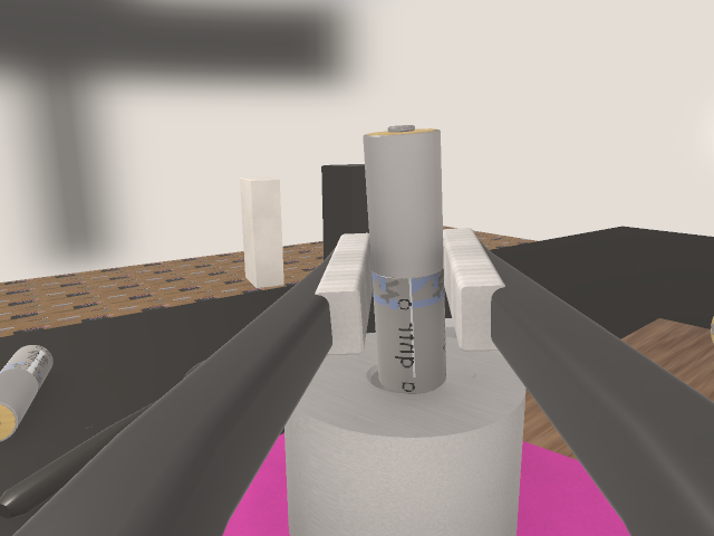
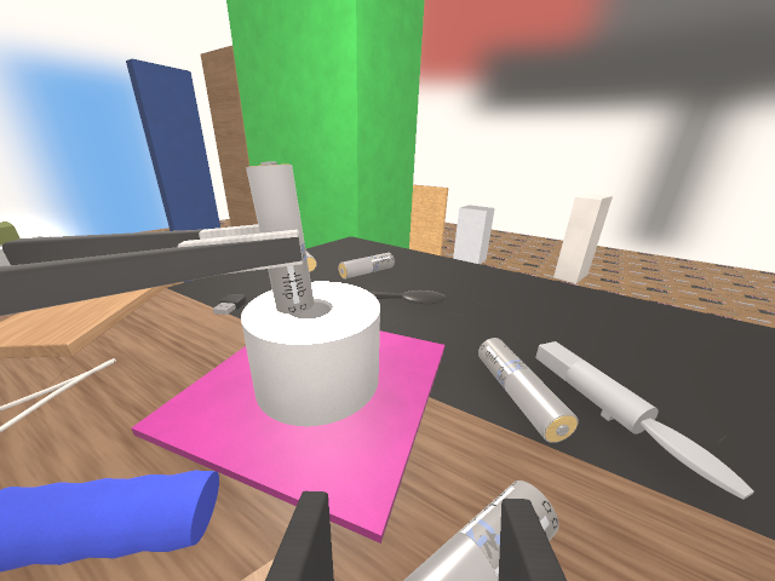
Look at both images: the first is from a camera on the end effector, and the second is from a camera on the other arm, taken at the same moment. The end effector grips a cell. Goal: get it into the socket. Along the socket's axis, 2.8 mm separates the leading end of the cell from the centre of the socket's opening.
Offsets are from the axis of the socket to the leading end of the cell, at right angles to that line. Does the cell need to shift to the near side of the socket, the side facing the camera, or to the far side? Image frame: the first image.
far

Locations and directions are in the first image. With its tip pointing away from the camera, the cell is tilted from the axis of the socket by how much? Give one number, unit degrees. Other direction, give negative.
4

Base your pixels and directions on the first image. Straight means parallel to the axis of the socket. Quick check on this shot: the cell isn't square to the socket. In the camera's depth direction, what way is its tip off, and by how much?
Away from the camera, 4°

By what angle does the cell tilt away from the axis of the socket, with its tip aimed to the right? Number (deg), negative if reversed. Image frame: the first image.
3

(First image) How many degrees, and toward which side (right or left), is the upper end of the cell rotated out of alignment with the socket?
3° to the left

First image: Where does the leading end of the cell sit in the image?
(412, 377)

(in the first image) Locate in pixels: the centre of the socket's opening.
(405, 375)

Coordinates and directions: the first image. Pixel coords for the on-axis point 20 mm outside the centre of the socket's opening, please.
(406, 308)

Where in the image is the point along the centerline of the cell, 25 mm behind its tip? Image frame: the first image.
(408, 290)

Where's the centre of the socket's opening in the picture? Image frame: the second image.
(310, 308)

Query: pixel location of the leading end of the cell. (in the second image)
(295, 306)

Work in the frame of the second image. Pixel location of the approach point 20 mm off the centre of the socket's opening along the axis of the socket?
(307, 271)

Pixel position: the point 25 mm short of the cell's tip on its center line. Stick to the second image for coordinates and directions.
(286, 257)

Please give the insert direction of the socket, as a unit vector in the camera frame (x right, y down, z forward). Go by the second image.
[-0.03, 0.91, 0.41]

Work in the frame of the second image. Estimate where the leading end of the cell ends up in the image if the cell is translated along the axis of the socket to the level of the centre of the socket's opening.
(296, 310)

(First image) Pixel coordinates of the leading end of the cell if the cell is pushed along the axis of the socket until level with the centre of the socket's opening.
(412, 386)

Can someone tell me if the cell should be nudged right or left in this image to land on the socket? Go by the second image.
It should be nudged right.

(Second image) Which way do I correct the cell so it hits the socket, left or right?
right
